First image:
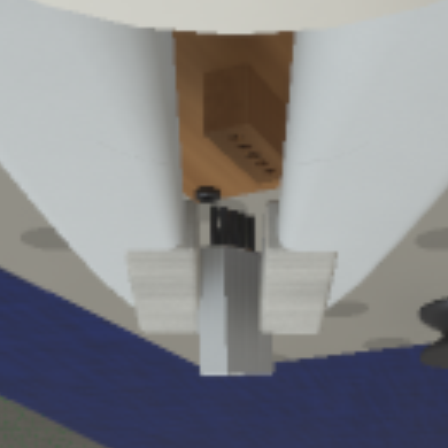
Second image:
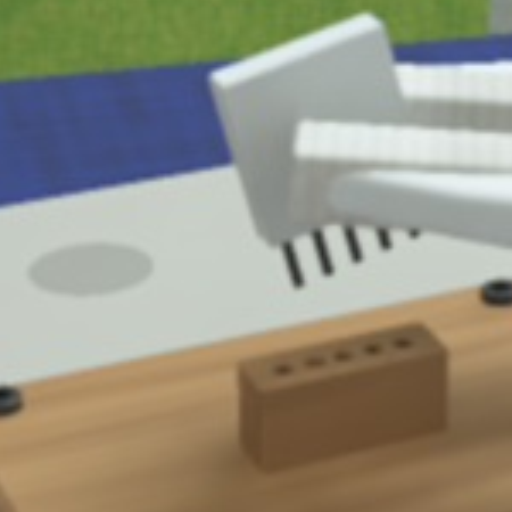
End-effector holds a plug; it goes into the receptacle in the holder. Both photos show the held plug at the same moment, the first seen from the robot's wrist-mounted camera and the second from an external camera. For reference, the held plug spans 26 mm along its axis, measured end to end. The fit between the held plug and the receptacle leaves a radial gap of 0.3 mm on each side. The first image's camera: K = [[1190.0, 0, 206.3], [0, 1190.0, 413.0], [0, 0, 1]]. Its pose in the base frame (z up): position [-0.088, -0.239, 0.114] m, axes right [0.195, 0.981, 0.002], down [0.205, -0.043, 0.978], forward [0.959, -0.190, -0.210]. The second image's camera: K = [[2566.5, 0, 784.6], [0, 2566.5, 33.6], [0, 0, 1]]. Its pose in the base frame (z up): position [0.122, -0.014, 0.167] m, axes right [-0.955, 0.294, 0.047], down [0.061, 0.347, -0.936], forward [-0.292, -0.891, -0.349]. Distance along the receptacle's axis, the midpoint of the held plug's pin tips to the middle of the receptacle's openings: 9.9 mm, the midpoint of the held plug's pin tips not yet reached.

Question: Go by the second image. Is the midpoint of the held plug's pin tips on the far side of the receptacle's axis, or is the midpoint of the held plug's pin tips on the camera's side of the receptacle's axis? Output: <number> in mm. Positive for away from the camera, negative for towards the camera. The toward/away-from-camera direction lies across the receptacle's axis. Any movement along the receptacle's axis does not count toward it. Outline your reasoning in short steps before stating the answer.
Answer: The second image: tip at (358, 260), receptacle at (343, 355)
The first image: tip at (232, 210), receptacle at (253, 155)
Let g be the gap along the axis, d the offset away from the second image's camera, and s the offset to the right in the second image
s ≈ 1.7 mm
In the second image it looks 10.3 mm out along the axis: 0.89 g + 0.46 d = 10.3
In the first image it looks -3.3 mm across the axis (right is positive): -1.0 d - 0.02 s = -3.3
Solving: g = 9.9 mm, d = 3.3 mm
So: 3.3
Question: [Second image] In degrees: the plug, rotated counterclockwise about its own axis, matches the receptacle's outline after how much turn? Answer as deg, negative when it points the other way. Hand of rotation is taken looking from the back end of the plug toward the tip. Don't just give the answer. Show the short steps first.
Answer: Across its tip, its midline runs from (293, 288) to (420, 233)
Matched to the receptacle, that would run from (294, 288) to (420, 233)
So it's rolled about 0°
So: 0
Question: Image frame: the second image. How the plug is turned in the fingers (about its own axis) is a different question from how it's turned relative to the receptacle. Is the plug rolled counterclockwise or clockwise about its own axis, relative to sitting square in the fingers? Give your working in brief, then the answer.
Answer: Across its tip, its midline runs from (293, 288) to (420, 233)
Square in the fingers, that would run from (289, 276) to (426, 244)
So it's rolled about 24° counterclockwise
So: Counterclockwise
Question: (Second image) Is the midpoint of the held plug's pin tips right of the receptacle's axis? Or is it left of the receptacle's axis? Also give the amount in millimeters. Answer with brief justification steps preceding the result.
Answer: Tip at (358, 260), receptacle at (343, 355)
Gap along the axis ≈ 9.9 mm
Pushed straight in, it lands at (359, 341)
Its miss has a component of 15.5 px right
Scale that way ≈ 9.21 px/mm
Offset = 15.5 / 9.21 = 1.7 mm
So: Right, 1.7 mm
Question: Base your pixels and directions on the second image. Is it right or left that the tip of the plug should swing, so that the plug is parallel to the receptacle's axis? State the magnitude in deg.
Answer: Left, 14 degrees
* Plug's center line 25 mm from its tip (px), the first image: (238, 369)
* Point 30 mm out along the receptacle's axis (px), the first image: (255, 336)
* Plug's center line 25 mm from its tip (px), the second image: (297, 56)
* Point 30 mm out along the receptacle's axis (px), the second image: (340, 101)
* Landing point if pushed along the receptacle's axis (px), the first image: (232, 151)
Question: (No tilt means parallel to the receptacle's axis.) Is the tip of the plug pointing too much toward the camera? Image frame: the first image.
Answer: Yes
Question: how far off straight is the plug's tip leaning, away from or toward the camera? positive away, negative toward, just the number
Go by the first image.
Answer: -14°
